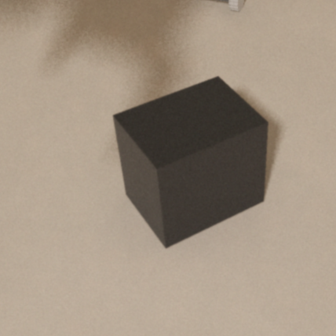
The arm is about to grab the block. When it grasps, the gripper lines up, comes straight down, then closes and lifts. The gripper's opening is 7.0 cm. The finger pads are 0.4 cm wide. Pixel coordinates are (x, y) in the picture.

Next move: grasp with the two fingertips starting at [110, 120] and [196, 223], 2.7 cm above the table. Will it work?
Yes.
